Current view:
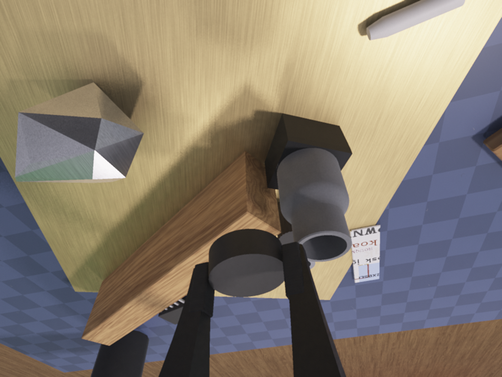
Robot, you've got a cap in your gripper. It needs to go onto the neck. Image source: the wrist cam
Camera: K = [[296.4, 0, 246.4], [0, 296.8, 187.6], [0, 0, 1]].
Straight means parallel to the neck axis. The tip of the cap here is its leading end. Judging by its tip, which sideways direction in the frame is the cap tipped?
Left

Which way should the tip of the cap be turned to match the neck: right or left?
Right

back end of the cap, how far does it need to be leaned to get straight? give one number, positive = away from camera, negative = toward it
+3°

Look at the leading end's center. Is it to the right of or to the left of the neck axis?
Left

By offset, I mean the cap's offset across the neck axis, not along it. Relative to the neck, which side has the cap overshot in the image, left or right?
Left

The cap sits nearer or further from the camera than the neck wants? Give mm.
Nearer, 11.3 mm.

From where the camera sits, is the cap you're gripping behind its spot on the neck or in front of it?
In front

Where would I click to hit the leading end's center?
x=245, y=252

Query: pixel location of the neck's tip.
x=323, y=248

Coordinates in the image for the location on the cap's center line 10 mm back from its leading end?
x=248, y=274

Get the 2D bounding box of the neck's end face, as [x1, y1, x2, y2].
[296, 232, 351, 261]

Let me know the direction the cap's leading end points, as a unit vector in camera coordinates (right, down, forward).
[-0.09, -0.67, 0.74]

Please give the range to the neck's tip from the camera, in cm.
13.4 cm

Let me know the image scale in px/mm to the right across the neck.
2.4

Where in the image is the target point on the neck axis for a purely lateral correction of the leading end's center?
x=325, y=259

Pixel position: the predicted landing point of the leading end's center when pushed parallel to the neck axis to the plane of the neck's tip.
x=245, y=240

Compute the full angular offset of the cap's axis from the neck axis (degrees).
7
